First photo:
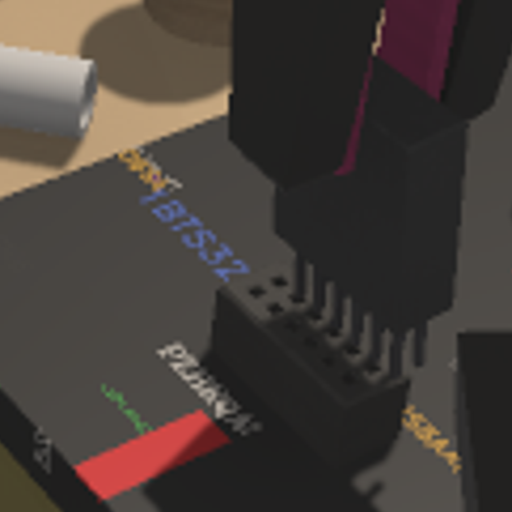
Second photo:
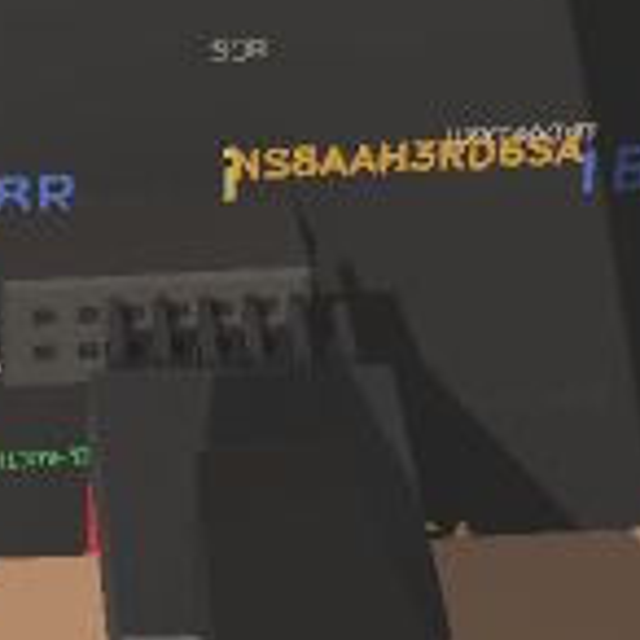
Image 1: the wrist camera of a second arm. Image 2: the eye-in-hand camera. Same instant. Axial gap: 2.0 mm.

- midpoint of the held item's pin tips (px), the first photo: (357, 328)
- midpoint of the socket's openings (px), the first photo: (313, 328)
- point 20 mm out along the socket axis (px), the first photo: (345, 144)
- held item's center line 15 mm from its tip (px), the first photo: (365, 191)
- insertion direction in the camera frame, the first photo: [-0.07, 0.80, 0.59]
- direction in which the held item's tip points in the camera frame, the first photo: [0.03, 0.80, 0.60]
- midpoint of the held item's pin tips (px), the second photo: (224, 326)
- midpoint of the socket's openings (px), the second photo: (156, 331)
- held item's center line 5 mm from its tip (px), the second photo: (234, 387)
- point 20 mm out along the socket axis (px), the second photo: (210, 567)
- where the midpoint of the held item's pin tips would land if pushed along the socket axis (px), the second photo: (218, 304)
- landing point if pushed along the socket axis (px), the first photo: (354, 345)

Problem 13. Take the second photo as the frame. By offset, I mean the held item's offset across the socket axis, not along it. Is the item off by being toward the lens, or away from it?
Toward the lens, 0.9 mm.

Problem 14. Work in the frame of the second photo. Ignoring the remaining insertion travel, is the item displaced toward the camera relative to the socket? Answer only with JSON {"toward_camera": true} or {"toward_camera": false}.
{"toward_camera": true}

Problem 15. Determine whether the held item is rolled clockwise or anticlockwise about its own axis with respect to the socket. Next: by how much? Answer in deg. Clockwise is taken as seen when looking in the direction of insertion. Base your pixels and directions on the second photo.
1° clockwise

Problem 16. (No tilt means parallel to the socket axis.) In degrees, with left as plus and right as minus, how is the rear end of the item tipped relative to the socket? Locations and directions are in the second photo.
+4°

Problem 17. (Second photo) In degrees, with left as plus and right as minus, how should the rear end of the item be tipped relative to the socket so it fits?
-4°

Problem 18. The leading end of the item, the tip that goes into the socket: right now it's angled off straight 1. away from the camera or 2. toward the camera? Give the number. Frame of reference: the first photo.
1

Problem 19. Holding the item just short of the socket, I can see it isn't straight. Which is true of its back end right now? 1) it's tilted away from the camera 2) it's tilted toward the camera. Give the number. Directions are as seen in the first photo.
2

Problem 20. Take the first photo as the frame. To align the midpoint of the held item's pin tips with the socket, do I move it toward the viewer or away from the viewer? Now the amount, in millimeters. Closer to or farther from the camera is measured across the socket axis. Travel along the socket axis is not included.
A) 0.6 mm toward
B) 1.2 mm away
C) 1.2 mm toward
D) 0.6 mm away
B
